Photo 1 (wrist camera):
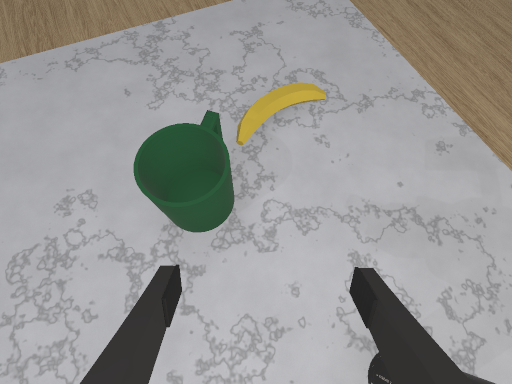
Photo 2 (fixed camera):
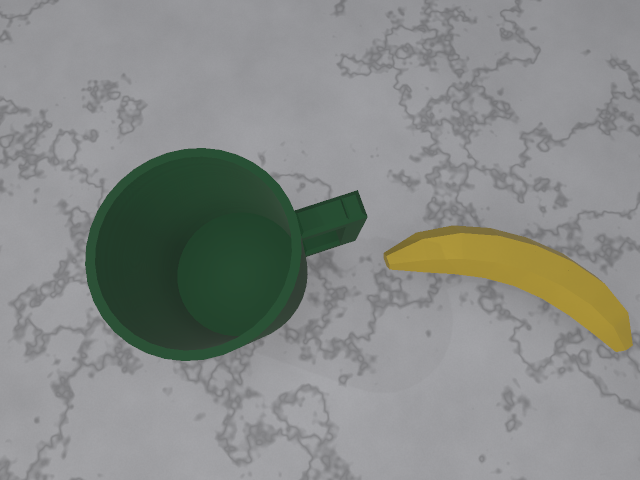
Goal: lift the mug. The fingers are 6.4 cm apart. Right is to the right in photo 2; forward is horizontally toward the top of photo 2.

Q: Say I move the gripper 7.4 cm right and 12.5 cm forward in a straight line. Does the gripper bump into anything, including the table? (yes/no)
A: no
